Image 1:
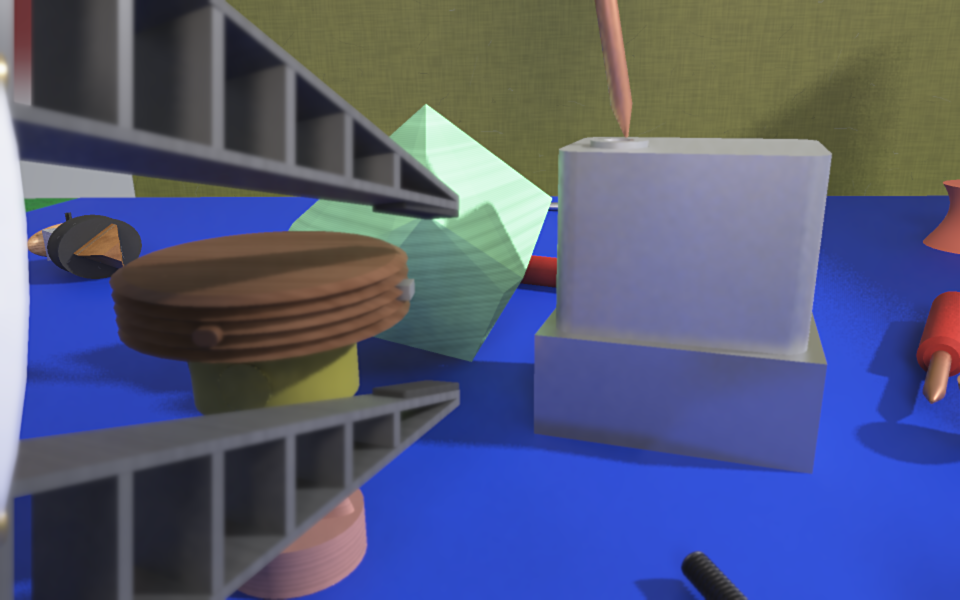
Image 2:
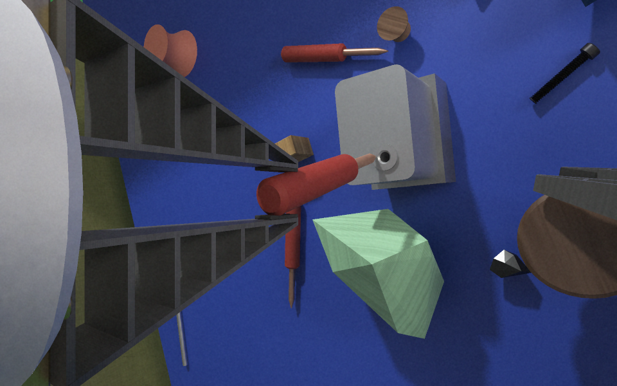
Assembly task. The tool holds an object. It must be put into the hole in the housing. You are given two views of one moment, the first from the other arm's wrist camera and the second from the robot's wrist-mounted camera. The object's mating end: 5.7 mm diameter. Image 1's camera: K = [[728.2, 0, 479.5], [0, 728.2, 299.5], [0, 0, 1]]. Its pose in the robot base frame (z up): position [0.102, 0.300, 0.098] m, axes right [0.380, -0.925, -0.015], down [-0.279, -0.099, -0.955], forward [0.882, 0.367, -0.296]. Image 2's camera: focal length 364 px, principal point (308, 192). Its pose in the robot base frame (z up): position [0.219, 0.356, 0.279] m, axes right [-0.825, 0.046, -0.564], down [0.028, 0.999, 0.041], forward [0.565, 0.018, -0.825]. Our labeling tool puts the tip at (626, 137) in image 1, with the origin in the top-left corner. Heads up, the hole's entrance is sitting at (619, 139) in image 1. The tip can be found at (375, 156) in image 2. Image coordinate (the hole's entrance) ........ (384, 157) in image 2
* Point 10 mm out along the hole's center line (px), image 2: (377, 156)
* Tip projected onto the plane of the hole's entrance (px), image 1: (626, 138)
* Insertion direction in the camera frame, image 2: [0.56, -0.04, 0.82]
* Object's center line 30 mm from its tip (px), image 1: (609, 23)
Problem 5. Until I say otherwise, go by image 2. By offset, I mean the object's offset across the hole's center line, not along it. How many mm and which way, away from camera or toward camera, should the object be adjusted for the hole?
5 mm toward the camera.
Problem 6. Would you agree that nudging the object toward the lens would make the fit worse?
No
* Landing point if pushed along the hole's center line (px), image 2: (375, 156)
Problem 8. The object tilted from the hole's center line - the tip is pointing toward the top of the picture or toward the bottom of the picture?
Up
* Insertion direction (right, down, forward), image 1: [0.02, 0.96, 0.30]
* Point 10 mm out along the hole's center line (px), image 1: (620, 101)
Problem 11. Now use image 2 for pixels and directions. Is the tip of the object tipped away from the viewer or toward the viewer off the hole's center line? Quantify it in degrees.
Away, 4°
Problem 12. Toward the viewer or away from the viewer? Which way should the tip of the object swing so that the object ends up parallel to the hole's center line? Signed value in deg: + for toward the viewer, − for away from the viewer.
4
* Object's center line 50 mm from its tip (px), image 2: (337, 171)
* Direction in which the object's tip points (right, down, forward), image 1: [0.20, 0.95, 0.26]
